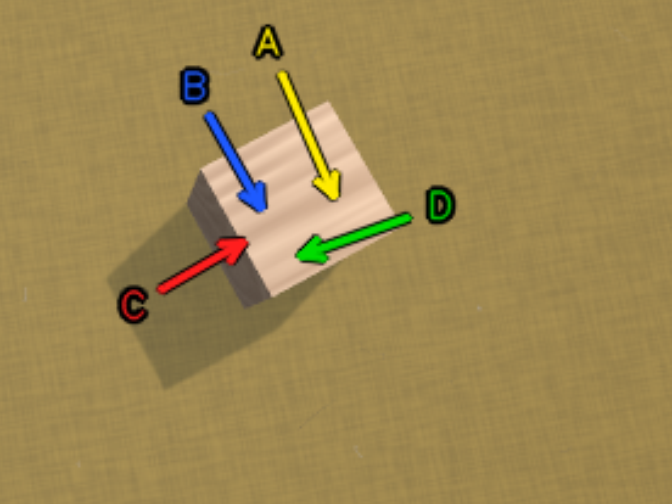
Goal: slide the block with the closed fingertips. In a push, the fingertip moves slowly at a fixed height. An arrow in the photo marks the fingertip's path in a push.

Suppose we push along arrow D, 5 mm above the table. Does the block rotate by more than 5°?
Yes.
